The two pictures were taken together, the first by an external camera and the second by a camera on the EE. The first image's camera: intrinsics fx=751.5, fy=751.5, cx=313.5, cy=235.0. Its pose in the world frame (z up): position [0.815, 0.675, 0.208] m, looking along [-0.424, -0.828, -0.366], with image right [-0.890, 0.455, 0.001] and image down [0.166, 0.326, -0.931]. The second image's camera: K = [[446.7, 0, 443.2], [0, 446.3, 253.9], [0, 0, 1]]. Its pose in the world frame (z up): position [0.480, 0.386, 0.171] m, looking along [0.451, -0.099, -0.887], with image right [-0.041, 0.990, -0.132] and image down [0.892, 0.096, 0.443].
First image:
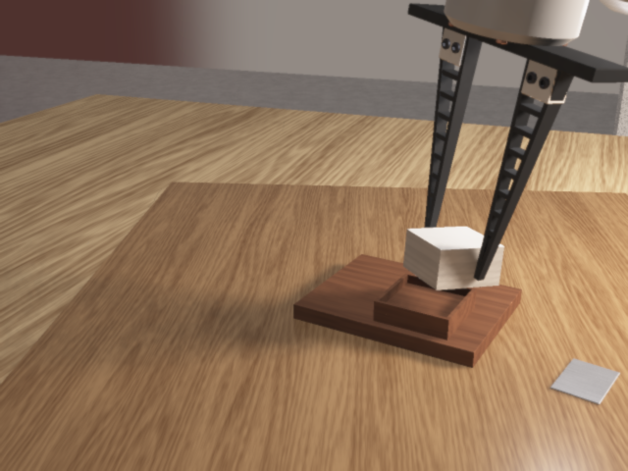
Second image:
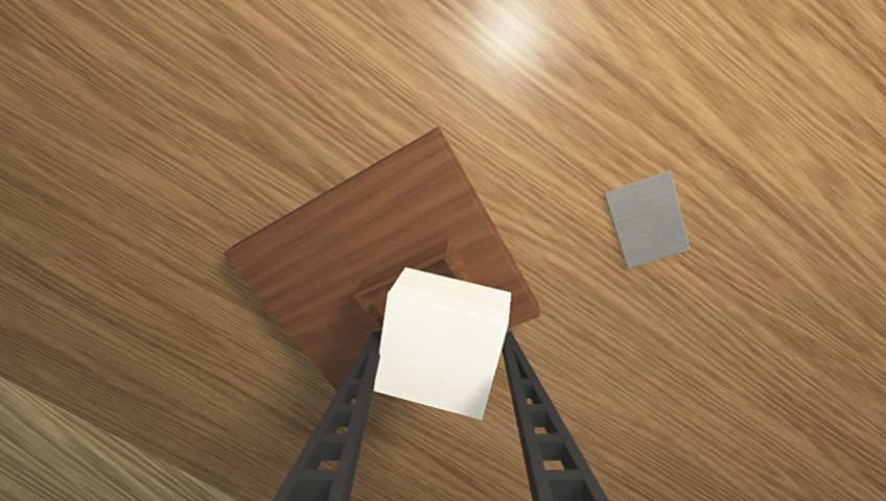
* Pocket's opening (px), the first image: [426, 294]
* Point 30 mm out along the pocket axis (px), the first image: [429, 245]
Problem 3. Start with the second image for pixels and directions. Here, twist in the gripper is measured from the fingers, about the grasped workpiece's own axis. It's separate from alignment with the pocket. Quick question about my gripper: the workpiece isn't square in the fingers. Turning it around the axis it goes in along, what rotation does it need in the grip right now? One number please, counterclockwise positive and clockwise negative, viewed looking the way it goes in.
10°
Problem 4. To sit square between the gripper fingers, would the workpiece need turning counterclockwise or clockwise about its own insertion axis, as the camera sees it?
Counterclockwise
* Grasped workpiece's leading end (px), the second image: [448, 325]
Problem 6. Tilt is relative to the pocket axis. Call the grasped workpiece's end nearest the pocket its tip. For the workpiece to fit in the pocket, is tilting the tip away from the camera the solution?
No
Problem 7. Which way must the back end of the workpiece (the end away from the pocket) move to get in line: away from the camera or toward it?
Away from the camera
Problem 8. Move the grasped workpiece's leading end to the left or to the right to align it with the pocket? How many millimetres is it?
Left, 9.0 mm
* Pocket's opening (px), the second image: [426, 316]
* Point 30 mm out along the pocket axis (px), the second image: [411, 365]
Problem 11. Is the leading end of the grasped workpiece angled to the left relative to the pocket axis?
No
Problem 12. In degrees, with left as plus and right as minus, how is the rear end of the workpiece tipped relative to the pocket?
+4°
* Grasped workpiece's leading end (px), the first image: [449, 275]
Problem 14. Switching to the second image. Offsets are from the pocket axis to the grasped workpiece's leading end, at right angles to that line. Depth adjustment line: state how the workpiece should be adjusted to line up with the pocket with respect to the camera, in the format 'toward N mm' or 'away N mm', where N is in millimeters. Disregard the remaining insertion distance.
away 9.1 mm
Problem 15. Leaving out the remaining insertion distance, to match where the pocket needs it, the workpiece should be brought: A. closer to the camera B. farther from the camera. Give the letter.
B
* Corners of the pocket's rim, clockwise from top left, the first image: [378, 300], [407, 274], [472, 289], [446, 317]
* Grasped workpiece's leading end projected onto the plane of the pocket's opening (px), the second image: [452, 304]
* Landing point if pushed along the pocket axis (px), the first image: [447, 299]
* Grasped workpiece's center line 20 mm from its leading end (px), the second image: [437, 356]
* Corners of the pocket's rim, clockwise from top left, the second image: [359, 297], [443, 258], [492, 336], [411, 367]
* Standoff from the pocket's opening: 14.5 mm
